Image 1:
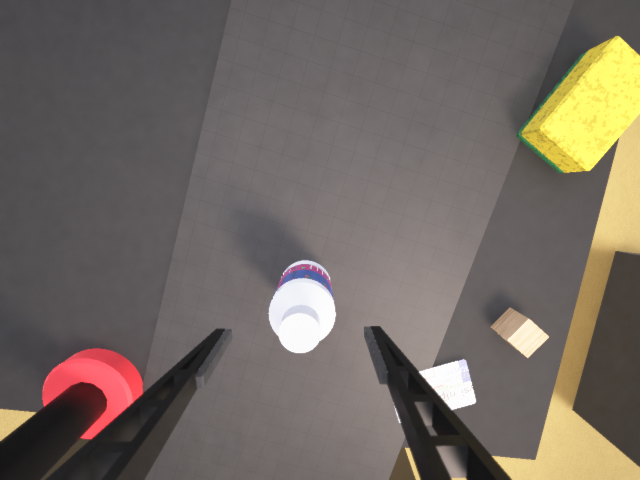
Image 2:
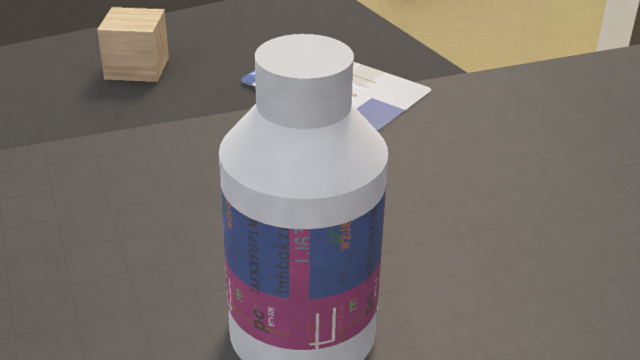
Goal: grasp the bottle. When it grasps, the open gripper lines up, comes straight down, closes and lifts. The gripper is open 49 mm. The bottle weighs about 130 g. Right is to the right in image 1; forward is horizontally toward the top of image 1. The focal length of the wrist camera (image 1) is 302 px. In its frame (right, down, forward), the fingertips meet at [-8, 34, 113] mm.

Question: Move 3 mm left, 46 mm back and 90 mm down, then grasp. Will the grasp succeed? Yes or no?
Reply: Yes

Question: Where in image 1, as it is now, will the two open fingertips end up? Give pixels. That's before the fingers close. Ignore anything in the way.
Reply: [267, 336] and [338, 334]

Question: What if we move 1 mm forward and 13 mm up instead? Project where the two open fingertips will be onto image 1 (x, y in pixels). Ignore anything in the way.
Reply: [221, 349] and [369, 346]

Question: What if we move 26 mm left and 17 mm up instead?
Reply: [137, 357] and [291, 355]

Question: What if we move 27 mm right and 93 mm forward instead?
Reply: [304, 65] and [454, 64]

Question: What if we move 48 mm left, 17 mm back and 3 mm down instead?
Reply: [113, 371] and [239, 369]

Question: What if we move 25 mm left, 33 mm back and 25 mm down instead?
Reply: [198, 374] and [302, 372]

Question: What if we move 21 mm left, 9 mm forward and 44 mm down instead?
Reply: [214, 277] and [310, 276]

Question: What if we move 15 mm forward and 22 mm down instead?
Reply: [245, 277] and [356, 276]

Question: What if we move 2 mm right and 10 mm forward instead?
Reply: [235, 307] and [369, 305]
